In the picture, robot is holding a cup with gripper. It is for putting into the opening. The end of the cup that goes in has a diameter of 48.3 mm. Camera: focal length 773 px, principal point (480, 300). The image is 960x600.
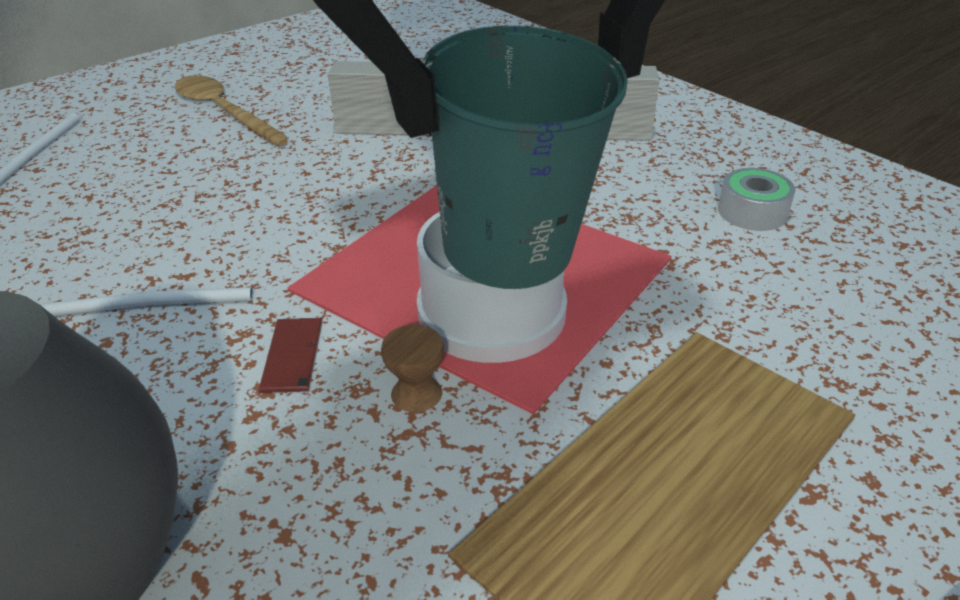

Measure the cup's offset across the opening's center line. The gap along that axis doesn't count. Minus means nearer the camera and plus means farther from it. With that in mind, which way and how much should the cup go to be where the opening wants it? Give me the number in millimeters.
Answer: +11 mm
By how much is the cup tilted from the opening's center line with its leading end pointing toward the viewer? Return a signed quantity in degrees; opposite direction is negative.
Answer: -5
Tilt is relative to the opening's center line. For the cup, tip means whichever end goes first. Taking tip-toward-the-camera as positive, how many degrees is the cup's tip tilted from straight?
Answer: -5 degrees
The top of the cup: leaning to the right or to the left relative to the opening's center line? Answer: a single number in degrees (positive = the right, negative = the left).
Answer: 4
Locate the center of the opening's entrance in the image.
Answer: (491, 238)
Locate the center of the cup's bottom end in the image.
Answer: (507, 245)
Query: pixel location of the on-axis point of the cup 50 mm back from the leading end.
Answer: (518, 127)
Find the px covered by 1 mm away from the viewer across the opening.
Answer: 1.5
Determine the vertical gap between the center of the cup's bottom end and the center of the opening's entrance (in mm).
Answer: 5 mm
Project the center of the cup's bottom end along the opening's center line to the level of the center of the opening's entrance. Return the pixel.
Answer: (507, 255)
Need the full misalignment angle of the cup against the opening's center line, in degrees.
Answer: 6°
